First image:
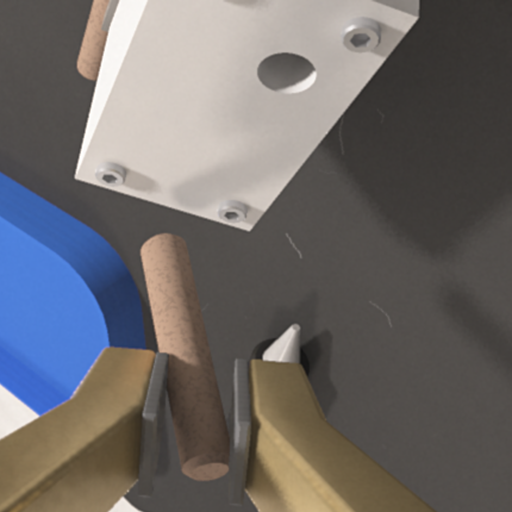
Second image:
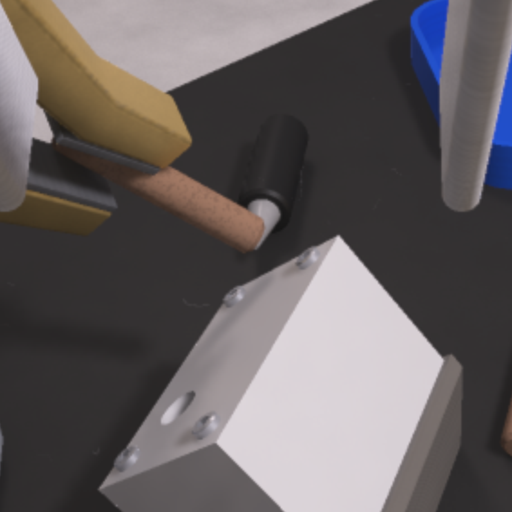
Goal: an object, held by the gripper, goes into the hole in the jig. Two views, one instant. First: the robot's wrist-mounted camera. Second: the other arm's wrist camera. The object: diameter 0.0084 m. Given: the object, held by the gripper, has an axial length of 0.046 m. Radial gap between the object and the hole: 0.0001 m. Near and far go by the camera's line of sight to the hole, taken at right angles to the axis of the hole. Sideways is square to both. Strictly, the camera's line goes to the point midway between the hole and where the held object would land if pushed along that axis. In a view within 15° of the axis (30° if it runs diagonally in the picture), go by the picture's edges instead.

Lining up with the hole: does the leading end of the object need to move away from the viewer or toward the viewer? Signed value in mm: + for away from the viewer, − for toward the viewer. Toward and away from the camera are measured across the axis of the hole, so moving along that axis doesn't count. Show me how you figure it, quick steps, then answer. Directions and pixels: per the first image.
The first image: tip at (162, 244), hole at (286, 73)
The second image: tip at (257, 238), hole at (178, 407)
Let g be the gap along the axis, d the offset away from the first image's camera, and s the offset to the right in the first image
s ≈ -15.7 mm
In the first image it looks 31.9 mm out along the axis: 0.75 g + 0.66 d + 0.05 s = 31.9
In the second image it looks 14.0 mm out along the axis: 0.96 g + 0.24 d + 0.17 s = 14.0
Solving: g = 7.0 mm, d = 41.6 mm
Answer: -41.6
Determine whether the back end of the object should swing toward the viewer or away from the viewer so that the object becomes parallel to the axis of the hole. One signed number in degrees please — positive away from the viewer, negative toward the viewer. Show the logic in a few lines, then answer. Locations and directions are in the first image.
If it were straight, the object would be seen about 59° from end-on
It's seen about 51° from end-on
Its back end leans 59 - 51 = 8° toward the viewer, so its tip points away from the viewer
Answer: 8
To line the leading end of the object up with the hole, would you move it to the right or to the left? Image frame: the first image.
right
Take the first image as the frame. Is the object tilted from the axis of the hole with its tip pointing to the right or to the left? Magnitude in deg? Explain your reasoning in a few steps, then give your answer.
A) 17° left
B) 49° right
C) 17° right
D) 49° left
Tip at (162, 244)
30 mm back along its center line: (191, 384)
If it were straight, that would be at (136, 395)
The difference has a component of 53.5 px to the right
At about 6.01 px/mm, that's 53.5 / 6.01 = 8.9 mm
Its back end leans asin(8.9 / 30) = 17° that way, so its tip points to the left
Answer: A
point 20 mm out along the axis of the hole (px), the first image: (273, 185)
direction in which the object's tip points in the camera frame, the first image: [-0.16, -0.81, 0.56]
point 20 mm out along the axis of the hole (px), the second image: (104, 333)
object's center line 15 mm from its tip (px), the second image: (195, 204)
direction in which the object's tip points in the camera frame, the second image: [0.83, 0.44, 0.34]
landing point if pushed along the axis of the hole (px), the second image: (280, 263)
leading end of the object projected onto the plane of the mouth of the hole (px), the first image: (168, 210)
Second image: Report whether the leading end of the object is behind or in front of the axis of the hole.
behind
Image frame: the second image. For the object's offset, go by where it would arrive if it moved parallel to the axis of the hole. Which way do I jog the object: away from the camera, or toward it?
toward
